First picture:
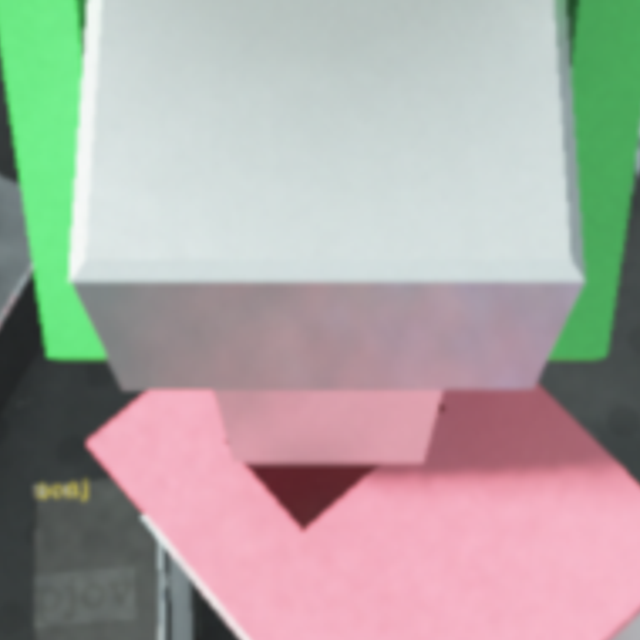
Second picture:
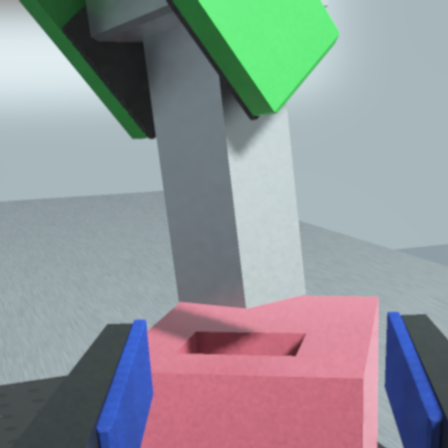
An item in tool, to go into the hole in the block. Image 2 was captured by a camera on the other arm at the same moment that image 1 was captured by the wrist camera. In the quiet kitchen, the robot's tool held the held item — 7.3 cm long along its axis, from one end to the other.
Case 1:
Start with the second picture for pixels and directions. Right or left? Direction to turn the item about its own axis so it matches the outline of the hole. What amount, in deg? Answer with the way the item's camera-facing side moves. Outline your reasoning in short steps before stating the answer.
Across its bottom, its midline runs from [210, 305] to [269, 291]
Matched to the hole, that would run from [232, 304] to [248, 292]
So it's rolled about 40° left
Answer: 40° right
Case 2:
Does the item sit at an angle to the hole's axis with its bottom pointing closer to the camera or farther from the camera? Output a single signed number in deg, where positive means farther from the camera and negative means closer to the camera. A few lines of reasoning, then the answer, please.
If it were straight, the item would be seen about 77° from end-on
It's seen about 81° from end-on
Its back end leans 81 - 77 = 4° farther from the camera, so its bottom points closer to the camera
Answer: -4
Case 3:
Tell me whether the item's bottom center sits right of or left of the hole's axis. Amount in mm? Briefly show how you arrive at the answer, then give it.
Bottom at [240, 298], hole at [243, 343]
Gap along the axis ≈ 9.1 mm
Pushed straight in, it lands at [242, 342]
Its miss has a component of 0.5 px left
Scale that way ≈ 5.04 px/mm
Offset = 0.5 / 5.04 = 0.1 mm
Answer: 0.1 mm left
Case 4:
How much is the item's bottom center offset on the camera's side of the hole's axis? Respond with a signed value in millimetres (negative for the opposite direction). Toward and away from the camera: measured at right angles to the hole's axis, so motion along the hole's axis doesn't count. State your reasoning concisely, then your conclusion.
The second picture: bottom at [240, 298], hole at [243, 343]
The first picture: bottom at [327, 403], hole at [333, 424]
Let g be the gap along the axis, d the offset away from the second picture's camera, and s the offset to the right in the second picture
s ≈ -0.1 mm
In the second picture it looks 8.8 mm out along the axis: 0.96 g + 0.28 d = 8.8
In the first picture it looks 2.6 mm out along the axis: 0.3 g - 0.8 d - 0.52 s = 2.6
Solving: g = 9.1 mm, d = 0.2 mm
Answer: -0.2
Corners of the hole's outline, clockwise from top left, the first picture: [222, 440], [362, 321], [445, 408], [302, 532]
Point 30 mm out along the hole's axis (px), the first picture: [302, 342]
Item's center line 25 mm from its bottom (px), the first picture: [327, 325]
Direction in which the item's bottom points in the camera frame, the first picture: [-0.01, 0.31, 0.95]
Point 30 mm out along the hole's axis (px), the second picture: [236, 190]
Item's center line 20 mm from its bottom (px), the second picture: [228, 194]
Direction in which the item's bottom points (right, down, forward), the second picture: [0.11, 0.97, 0.22]
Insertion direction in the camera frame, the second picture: [0.03, 0.96, 0.29]
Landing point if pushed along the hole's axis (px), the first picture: [335, 425]
